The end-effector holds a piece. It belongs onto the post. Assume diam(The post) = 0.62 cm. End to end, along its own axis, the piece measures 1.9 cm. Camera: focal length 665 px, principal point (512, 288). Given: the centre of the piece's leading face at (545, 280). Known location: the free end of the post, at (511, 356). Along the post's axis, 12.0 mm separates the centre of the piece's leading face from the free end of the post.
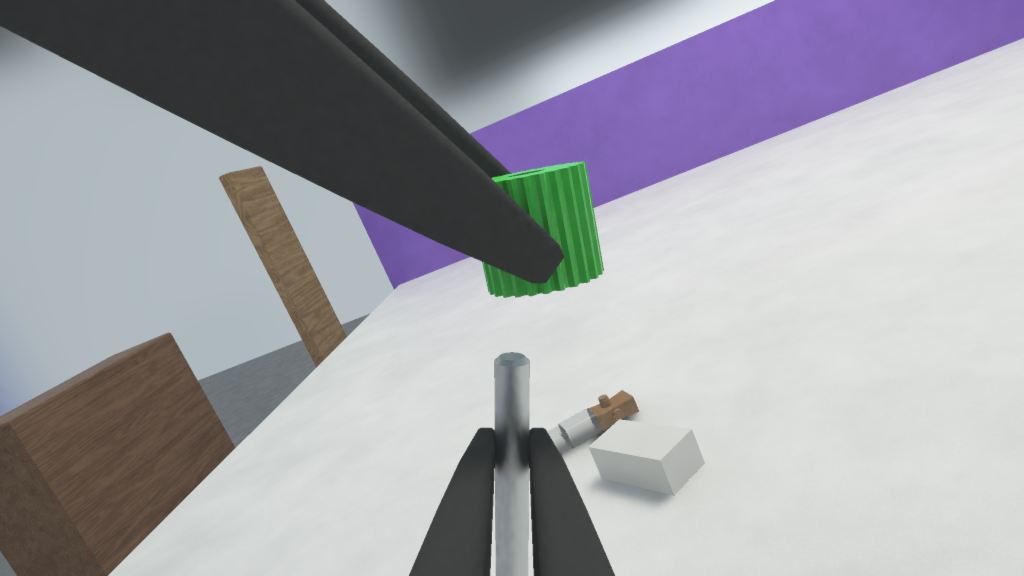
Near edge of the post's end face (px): (511, 360)
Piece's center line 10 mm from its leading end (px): (535, 225)
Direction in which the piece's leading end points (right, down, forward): [0.19, 0.96, 0.21]
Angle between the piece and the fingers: 44.8°
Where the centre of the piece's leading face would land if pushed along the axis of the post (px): (545, 344)

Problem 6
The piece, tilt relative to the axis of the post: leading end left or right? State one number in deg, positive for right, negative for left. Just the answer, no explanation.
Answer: 11.1

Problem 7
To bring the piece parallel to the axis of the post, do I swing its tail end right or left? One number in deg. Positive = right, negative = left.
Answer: 11.1

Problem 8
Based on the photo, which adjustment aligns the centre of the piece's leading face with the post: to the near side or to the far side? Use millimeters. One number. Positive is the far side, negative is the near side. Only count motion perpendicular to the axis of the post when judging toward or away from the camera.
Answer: -6.7

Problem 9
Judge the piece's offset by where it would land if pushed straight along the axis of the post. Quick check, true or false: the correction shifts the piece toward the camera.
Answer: True
